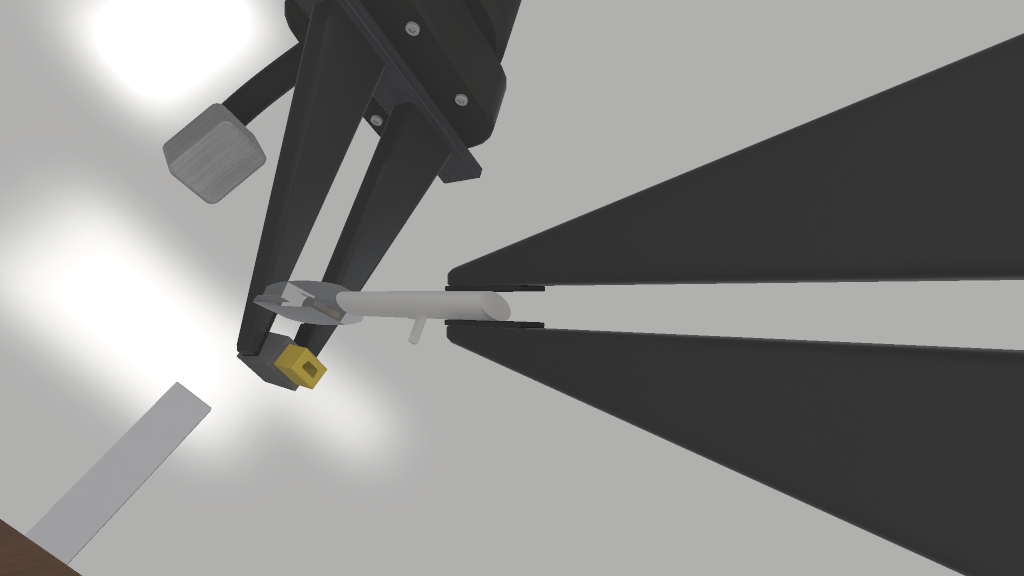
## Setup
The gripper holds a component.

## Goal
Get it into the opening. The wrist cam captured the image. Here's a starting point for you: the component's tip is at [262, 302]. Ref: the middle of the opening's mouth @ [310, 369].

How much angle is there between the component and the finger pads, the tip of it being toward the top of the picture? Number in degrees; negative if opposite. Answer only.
0

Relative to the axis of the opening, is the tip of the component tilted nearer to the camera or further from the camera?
further

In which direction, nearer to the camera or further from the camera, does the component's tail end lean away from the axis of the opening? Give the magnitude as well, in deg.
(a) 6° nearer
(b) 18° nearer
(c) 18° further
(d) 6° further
a

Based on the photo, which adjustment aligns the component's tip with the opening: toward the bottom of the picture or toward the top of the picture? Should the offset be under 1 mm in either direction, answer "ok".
down

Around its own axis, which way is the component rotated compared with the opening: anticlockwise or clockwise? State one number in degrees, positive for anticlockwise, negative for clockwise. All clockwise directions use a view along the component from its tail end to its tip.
16

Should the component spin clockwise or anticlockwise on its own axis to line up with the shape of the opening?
clockwise

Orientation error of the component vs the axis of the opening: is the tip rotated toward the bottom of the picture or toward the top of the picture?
down

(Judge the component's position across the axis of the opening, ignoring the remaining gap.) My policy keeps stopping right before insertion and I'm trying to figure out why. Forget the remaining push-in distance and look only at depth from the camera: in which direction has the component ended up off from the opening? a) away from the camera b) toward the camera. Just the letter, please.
b

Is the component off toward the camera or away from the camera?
toward the camera

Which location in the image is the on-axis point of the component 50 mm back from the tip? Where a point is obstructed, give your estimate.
[380, 304]

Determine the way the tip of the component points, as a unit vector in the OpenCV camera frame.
[-0.74, 0.01, 0.67]

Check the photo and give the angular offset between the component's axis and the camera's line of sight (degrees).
27°

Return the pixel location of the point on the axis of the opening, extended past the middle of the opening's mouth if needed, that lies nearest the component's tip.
[313, 370]

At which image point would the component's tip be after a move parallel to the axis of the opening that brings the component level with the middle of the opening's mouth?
[258, 301]

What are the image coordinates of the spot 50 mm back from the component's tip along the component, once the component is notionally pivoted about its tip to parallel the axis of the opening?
[395, 327]
